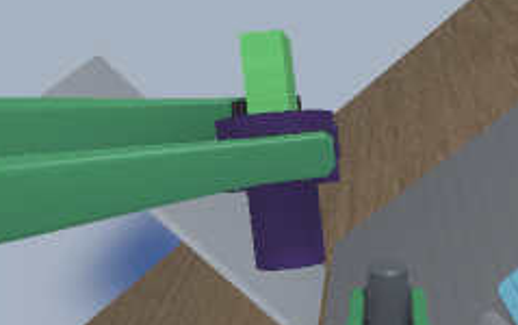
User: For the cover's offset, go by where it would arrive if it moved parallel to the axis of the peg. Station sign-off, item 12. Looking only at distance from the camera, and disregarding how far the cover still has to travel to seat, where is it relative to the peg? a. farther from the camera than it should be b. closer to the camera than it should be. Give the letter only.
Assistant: b

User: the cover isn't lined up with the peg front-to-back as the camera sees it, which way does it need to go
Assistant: back, away from the camera

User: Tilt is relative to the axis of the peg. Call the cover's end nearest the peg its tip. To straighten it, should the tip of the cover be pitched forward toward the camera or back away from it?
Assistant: The tip should be pitched back away from the camera.

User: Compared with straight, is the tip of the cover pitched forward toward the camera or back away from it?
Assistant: The tip is pitched forward toward the camera.

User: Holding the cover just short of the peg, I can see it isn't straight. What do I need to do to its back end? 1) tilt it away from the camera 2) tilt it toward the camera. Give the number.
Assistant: 2

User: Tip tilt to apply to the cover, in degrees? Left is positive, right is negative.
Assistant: +5°

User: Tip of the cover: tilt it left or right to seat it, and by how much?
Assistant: Left by 5°

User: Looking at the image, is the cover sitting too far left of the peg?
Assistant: Yes

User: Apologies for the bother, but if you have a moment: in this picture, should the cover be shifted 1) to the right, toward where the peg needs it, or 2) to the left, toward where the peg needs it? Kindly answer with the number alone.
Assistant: 1
